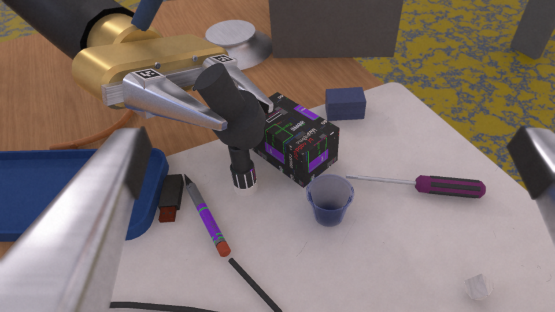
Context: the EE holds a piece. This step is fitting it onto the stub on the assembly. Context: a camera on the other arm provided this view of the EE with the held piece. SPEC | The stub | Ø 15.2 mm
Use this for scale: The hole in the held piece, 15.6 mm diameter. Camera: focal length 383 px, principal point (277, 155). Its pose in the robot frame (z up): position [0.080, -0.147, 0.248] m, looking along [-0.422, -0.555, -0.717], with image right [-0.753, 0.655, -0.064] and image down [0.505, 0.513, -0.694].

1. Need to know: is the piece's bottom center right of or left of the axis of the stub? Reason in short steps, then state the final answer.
Bottom at (248, 135), stub at (237, 143)
Gap along the axis ≈ 4.2 mm
Pushed straight on, it lands at (249, 139)
Its miss has a component of 11.9 px right
Scale that way ≈ 1.34 px/mm
Offset = 11.9 / 1.34 = 8.9 mm
Answer: Right

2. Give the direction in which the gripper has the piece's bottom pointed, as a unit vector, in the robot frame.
[-0.32, -0.05, -0.95]

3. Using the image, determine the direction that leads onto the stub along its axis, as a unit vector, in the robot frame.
[0.00, 0.00, -1.00]

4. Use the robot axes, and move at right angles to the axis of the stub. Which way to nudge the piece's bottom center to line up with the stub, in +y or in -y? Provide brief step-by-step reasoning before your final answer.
Move right ≈ -8.9 mm, along [-0.86, 0.51, 0.00]
Move away from the camera ≈ -2.9 mm, along [-0.51, -0.86, 0.00]
y: -8.9 × 0.51 + -2.9 × -0.86 = -2.0 mm
Answer: -y

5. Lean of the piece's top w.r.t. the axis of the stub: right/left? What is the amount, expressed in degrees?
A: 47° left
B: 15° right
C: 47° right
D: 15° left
D

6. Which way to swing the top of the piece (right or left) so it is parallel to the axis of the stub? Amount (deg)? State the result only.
15° right

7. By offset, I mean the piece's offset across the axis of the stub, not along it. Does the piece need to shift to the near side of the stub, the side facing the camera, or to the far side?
near

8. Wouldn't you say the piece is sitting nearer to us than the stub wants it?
No

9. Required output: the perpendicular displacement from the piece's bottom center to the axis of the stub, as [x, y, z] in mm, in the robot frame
[9.2, -2.1, 0.0]

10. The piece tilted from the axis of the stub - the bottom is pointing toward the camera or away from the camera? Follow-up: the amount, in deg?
12° away

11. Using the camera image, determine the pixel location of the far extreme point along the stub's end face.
(236, 138)

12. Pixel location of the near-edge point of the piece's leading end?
(251, 148)

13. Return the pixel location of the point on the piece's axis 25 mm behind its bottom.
(236, 116)

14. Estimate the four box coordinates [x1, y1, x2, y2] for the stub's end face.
[228, 137, 246, 150]

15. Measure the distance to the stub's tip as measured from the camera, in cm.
28.8 cm

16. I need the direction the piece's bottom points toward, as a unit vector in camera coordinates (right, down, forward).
[0.28, 0.47, 0.84]

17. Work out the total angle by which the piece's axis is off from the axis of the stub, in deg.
19
